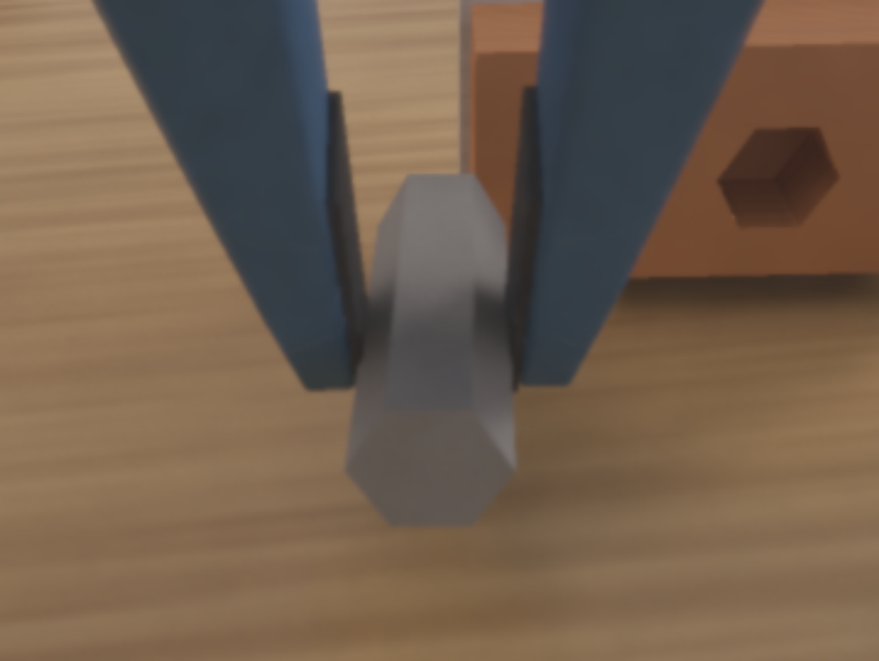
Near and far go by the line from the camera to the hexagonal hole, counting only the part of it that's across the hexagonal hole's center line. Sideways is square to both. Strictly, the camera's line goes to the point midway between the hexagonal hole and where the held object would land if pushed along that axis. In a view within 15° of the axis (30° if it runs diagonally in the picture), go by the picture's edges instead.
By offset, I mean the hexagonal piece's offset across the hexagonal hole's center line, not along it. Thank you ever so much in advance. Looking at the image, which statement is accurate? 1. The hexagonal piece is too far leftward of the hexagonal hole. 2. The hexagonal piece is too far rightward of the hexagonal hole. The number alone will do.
1
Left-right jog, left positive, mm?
-38.0 mm
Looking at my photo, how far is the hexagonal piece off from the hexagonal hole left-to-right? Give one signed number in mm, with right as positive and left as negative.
-38.0 mm
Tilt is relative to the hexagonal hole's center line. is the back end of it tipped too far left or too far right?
left
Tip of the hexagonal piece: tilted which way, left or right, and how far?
2° to the right
